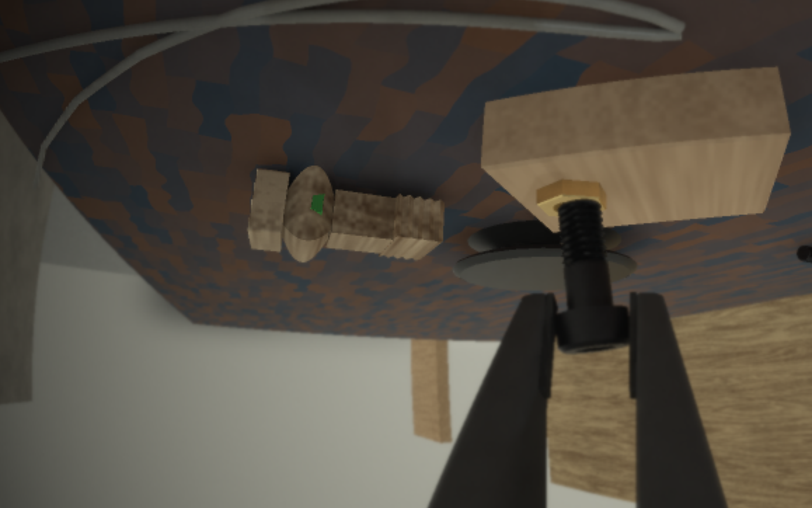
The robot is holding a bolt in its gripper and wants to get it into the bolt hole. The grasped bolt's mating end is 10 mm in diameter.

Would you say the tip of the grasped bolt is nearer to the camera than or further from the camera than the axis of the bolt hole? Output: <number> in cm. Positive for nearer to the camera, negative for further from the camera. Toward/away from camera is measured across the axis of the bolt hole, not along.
2.91
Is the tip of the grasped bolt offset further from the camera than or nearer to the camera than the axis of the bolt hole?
Nearer
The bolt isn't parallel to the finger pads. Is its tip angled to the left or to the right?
Left
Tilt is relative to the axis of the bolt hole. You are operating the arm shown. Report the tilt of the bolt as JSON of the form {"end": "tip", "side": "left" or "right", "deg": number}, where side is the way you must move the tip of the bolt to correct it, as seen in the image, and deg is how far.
{"end": "tip", "side": "right", "deg": 4}
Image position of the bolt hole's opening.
(572, 207)
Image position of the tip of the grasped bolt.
(579, 206)
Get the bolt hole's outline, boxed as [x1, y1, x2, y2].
[552, 201, 591, 213]
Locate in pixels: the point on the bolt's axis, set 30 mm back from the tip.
(595, 343)
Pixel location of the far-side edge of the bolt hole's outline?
(572, 213)
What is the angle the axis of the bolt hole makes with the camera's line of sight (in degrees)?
71 deg
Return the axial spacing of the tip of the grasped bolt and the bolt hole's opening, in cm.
0.98 cm
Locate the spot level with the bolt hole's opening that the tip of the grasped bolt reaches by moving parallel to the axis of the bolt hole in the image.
(578, 166)
